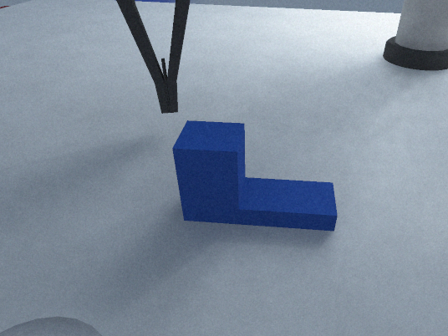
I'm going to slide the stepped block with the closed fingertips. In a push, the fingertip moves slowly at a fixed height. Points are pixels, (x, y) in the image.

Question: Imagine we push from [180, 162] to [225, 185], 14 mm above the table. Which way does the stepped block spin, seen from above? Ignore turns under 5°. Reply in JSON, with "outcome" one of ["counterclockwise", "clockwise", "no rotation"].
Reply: {"outcome": "counterclockwise"}
